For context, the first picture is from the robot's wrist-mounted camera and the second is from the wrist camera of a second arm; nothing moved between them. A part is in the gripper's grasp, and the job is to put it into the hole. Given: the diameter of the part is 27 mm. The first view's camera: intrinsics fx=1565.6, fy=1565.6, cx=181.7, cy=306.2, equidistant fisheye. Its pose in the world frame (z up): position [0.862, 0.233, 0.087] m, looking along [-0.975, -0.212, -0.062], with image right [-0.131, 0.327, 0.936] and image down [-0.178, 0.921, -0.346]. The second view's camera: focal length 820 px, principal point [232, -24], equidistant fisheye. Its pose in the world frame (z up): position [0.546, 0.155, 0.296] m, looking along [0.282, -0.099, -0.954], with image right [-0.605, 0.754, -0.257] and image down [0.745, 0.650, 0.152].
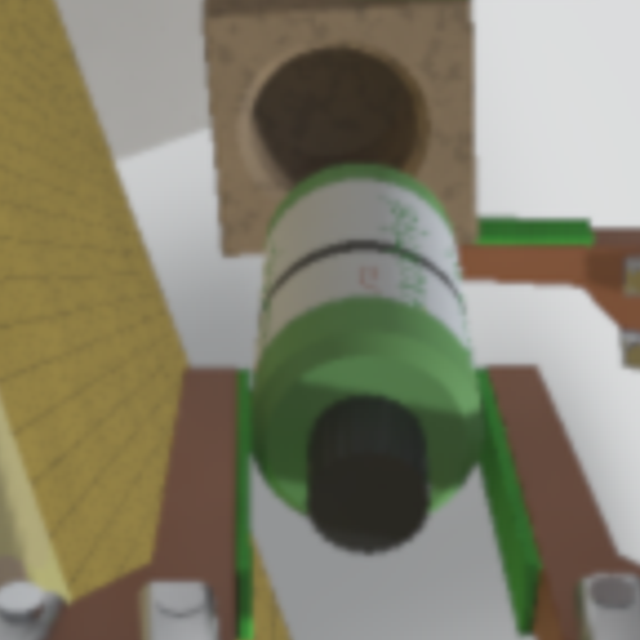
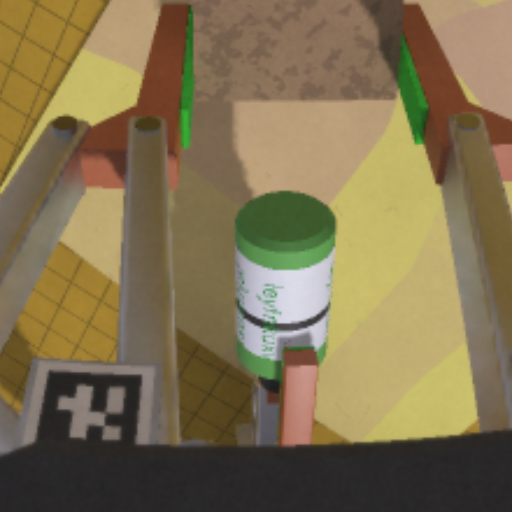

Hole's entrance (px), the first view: [334, 131]
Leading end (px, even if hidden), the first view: [359, 245]
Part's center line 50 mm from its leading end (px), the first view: [366, 431]
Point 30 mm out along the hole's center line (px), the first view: [343, 199]
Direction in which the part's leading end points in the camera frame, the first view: [0.08, -0.46, 0.88]
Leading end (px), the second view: [286, 215]
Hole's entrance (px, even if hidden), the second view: [287, 58]
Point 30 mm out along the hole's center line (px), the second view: [283, 165]
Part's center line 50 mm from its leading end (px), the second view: [281, 345]
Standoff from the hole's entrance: 45 mm
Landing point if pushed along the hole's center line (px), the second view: [291, 61]
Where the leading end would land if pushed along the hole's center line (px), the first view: [343, 135]
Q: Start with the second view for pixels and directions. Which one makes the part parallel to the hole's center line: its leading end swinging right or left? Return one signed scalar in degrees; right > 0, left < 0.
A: 0
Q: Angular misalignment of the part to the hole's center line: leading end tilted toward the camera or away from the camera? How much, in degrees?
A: Toward, 3°
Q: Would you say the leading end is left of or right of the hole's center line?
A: Right
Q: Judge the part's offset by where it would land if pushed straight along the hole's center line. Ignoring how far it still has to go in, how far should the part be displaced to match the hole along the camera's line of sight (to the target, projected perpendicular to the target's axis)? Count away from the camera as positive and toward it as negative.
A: +1 mm
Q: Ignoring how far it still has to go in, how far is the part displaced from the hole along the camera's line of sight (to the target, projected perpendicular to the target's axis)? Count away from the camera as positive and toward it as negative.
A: -1 mm
